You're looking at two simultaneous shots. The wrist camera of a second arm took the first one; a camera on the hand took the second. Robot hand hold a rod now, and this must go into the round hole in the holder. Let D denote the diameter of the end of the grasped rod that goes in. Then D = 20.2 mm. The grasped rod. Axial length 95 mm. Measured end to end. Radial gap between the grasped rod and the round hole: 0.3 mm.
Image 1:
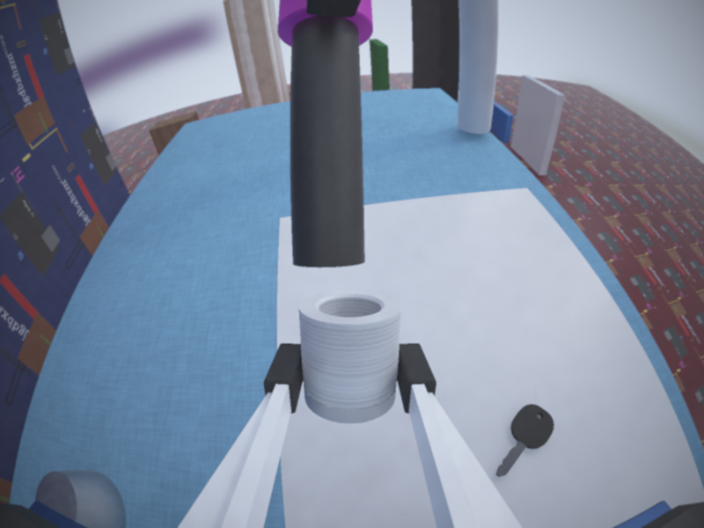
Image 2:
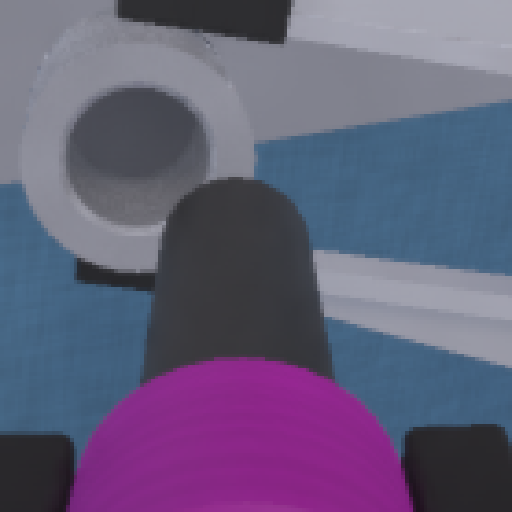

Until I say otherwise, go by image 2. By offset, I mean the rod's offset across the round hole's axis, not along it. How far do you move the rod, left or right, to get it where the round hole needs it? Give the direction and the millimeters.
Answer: 10.5 mm left
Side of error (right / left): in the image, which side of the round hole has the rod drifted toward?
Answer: Right
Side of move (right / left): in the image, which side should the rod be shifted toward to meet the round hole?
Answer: Left
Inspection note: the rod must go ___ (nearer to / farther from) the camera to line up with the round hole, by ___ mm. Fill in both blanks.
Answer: Nearer to, 10.5 mm
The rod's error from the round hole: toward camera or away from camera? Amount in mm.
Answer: Away from camera, 10.5 mm.
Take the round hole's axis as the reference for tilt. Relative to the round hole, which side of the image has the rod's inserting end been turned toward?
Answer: Right
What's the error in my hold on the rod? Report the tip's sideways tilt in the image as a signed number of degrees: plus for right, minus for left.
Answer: 5°
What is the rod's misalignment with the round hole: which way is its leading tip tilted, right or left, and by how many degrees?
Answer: Right, 5 degrees
